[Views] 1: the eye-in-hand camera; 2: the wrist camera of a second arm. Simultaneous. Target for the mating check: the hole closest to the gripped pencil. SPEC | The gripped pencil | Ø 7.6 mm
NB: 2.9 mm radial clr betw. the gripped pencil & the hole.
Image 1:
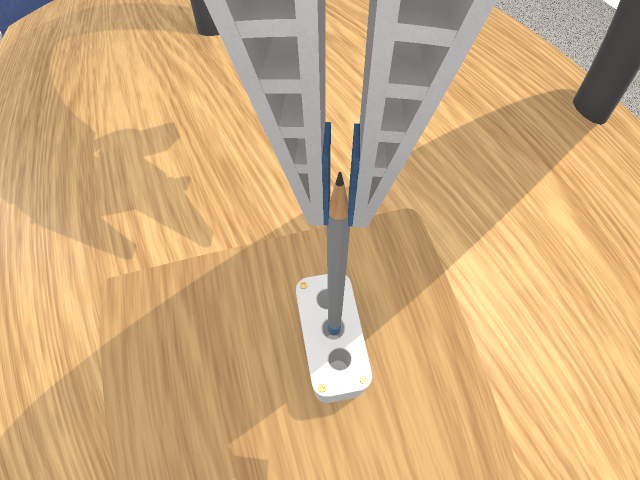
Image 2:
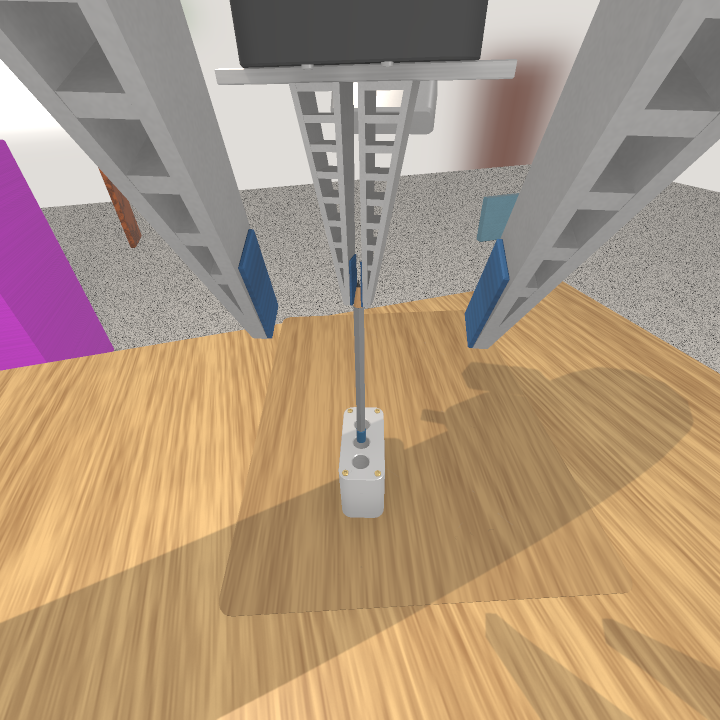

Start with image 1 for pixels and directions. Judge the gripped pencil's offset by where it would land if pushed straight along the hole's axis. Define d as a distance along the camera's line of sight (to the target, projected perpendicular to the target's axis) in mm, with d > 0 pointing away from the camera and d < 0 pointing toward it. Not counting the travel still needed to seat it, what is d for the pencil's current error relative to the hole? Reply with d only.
-1.2

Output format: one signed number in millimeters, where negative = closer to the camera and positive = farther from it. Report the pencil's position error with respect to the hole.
-1.2

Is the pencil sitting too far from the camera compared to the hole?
No
